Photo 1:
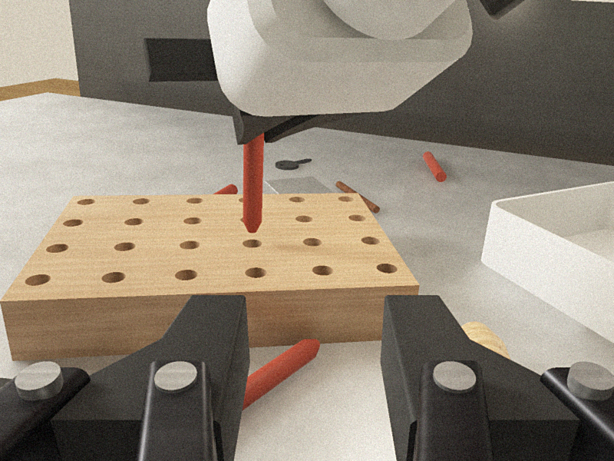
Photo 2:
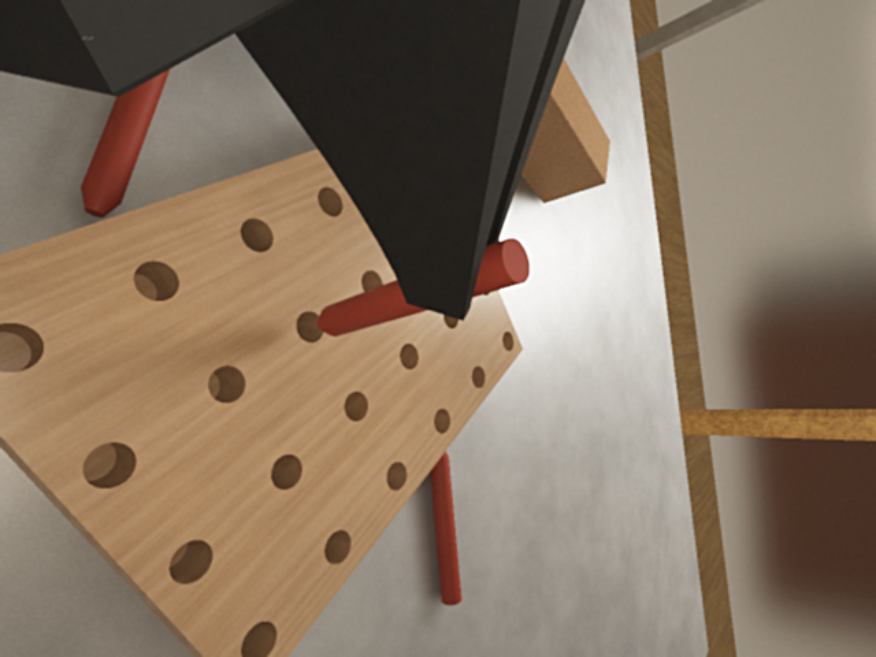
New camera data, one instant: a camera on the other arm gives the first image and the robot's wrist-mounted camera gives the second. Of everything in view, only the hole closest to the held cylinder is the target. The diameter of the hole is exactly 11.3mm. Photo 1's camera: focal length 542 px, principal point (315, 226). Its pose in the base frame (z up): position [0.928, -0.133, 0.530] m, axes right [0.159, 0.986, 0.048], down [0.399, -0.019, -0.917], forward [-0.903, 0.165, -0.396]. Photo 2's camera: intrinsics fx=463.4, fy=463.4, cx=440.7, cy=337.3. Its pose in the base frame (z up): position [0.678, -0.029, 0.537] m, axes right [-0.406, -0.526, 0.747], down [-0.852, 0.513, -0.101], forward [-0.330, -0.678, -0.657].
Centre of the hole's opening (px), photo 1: (252, 243)
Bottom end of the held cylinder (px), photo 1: (252, 231)
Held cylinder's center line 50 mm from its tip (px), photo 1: (253, 147)
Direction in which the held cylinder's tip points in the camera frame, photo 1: [-0.07, 0.89, 0.46]
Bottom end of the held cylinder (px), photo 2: (323, 324)
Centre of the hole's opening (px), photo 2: (310, 326)
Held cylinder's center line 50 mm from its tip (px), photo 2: (423, 291)
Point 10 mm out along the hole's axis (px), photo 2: (327, 323)
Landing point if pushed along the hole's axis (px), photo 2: (310, 326)
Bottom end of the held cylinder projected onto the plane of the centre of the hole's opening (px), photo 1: (252, 243)
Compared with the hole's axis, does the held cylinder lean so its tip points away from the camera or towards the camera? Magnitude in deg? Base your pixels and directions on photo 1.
Away, 4 degrees
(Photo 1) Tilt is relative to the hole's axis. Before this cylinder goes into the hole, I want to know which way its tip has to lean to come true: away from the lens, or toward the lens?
Toward the lens
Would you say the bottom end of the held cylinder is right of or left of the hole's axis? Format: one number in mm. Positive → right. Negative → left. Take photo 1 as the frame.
0
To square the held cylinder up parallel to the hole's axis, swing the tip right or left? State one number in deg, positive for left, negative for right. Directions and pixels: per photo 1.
-1
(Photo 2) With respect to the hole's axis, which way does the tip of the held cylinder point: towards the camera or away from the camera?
Away
